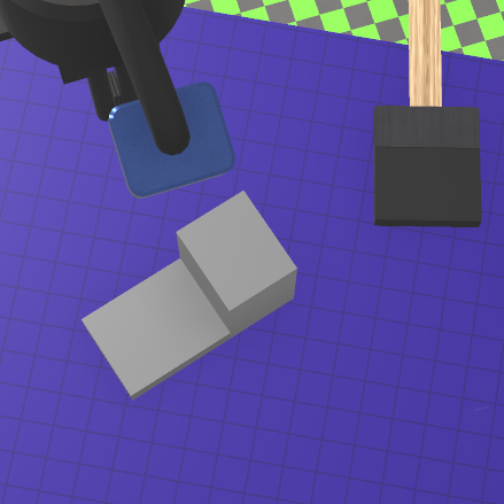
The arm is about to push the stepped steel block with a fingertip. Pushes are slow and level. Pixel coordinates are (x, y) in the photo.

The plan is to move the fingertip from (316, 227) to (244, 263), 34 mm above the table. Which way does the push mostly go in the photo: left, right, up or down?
left

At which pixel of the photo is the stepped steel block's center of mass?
(217, 281)

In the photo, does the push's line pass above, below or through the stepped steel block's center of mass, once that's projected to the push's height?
Through it

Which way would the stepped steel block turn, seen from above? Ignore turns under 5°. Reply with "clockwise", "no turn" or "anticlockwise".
no turn
